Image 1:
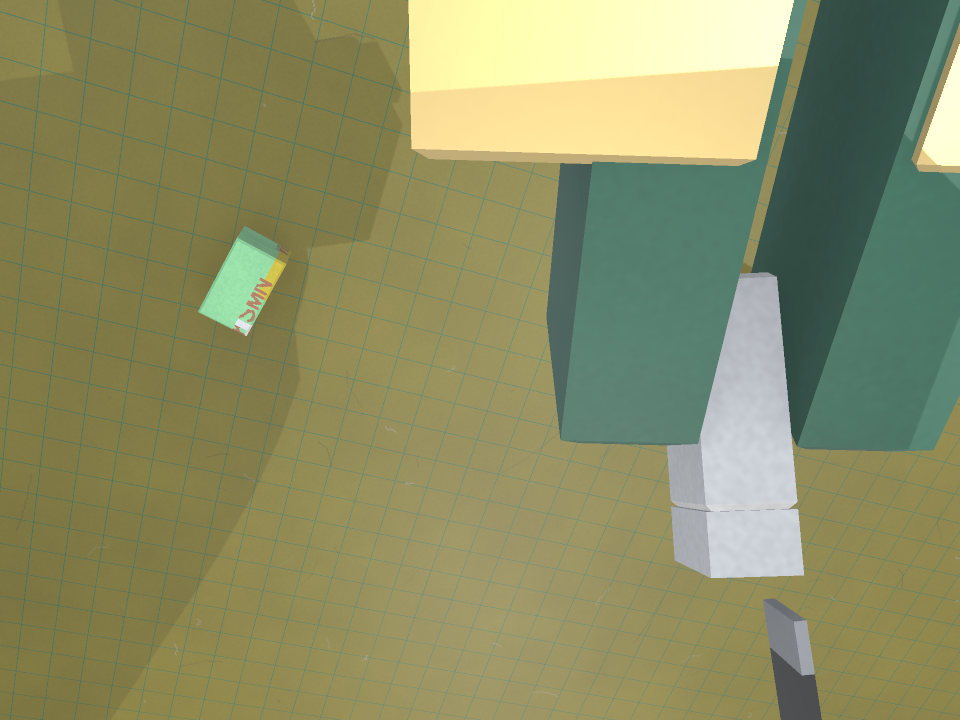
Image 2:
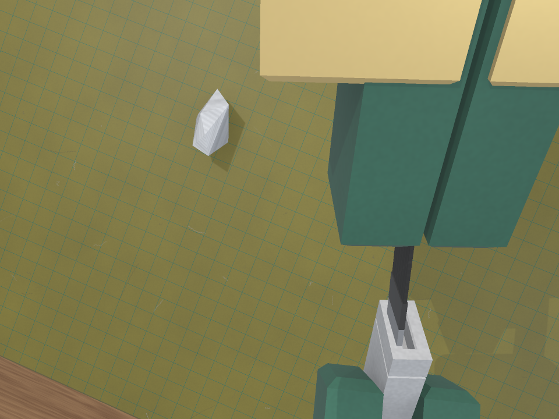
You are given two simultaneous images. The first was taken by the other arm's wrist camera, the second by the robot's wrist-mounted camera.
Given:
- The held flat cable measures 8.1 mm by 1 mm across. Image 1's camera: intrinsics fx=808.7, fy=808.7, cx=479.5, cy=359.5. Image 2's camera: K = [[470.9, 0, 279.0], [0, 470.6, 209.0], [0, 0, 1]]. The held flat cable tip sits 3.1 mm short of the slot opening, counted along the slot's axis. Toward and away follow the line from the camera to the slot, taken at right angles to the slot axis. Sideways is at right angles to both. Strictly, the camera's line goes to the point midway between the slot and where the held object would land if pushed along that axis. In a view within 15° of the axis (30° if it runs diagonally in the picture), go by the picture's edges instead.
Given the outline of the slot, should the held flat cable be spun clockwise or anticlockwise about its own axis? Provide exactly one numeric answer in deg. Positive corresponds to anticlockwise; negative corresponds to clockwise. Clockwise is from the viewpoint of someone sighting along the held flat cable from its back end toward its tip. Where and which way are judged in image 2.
-1
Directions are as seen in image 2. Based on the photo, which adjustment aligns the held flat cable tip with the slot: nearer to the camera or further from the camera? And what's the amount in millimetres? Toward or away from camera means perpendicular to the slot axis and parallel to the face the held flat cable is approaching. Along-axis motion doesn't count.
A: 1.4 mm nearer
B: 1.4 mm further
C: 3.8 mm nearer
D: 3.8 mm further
D
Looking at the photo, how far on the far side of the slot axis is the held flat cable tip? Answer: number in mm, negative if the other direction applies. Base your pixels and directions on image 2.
-3.8
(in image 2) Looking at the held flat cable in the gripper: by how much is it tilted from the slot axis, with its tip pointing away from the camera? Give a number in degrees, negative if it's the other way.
-1
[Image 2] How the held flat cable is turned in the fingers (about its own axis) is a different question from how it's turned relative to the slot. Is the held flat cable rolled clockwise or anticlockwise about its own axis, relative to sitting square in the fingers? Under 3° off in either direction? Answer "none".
none
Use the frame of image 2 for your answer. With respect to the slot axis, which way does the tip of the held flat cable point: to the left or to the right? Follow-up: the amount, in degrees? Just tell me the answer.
6° right
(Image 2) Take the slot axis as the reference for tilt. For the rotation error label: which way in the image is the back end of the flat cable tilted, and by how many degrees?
Left, 6°
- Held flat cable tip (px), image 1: (783, 609)
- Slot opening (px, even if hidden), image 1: (732, 567)
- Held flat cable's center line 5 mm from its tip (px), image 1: (792, 672)
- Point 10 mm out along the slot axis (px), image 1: (742, 690)
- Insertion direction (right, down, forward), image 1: [-0.03, -0.99, 0.15]
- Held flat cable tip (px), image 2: (394, 328)
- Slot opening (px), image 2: (404, 327)
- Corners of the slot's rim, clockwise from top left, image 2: (394, 309), (404, 309), (415, 348), (404, 347)
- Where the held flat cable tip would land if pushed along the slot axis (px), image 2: (391, 339)
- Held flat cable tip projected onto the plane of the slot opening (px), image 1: (779, 569)
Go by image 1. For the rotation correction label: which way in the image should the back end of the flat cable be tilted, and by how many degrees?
Left, 4°
